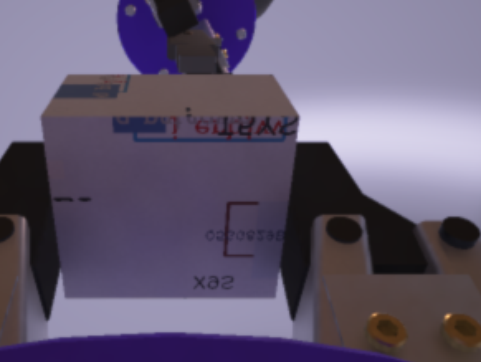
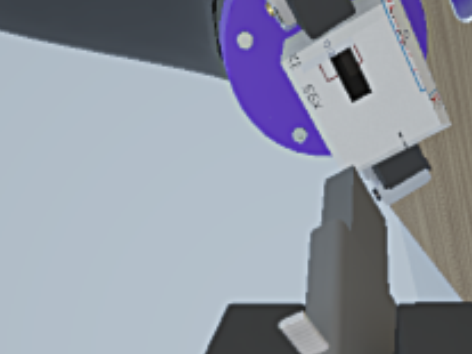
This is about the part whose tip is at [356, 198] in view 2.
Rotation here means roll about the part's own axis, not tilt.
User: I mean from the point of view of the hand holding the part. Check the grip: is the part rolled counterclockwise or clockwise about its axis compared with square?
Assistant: Counterclockwise
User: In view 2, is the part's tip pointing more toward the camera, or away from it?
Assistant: Away
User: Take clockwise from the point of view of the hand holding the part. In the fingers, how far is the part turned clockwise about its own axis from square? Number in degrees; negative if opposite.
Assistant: -29.0
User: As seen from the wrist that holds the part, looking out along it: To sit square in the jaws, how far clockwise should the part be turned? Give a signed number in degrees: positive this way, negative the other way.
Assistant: 29.0
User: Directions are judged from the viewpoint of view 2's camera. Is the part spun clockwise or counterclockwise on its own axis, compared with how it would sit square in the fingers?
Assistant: Counterclockwise
